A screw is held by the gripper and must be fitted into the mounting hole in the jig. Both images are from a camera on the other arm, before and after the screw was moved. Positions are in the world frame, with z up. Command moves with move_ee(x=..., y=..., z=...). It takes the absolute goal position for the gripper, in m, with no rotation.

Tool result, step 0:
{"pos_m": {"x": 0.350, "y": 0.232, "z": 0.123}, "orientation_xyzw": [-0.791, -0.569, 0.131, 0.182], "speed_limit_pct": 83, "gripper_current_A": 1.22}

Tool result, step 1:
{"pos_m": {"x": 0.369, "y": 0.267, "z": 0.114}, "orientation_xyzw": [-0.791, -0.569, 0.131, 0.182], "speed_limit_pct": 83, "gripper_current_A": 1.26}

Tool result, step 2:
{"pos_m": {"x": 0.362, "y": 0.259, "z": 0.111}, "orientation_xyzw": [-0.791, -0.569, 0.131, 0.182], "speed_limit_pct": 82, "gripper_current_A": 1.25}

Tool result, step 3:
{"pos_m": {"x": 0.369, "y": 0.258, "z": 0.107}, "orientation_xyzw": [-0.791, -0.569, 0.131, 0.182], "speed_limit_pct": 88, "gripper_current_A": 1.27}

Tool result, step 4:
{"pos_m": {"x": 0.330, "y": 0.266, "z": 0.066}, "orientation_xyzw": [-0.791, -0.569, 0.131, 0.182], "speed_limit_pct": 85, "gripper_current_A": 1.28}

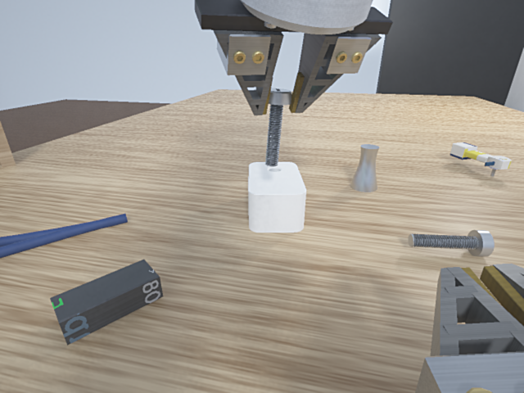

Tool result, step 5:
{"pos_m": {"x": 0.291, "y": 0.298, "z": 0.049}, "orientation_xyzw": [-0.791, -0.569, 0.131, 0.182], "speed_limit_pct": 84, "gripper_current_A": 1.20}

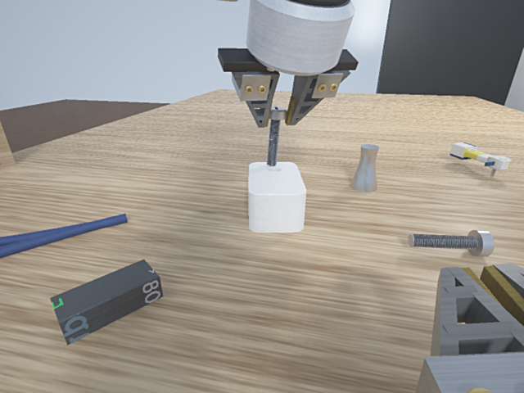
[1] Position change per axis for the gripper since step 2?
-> {"x": -0.071, "y": 0.039, "z": -0.062}
